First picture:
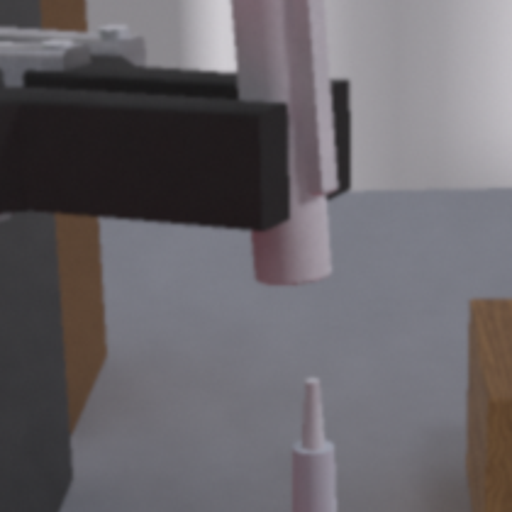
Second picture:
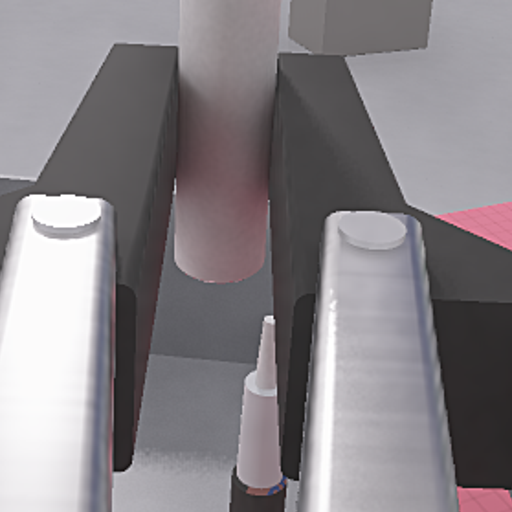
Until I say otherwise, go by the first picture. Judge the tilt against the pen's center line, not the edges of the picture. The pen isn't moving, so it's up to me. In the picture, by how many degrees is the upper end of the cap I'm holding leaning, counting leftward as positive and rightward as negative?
3°
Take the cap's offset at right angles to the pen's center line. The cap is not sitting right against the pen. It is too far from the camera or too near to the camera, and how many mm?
Too far from the camera, by 8.9 mm.
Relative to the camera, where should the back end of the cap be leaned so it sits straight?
Toward the camera
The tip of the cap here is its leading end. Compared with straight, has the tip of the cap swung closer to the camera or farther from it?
closer
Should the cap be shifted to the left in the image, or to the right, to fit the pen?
It should be shifted to the right.
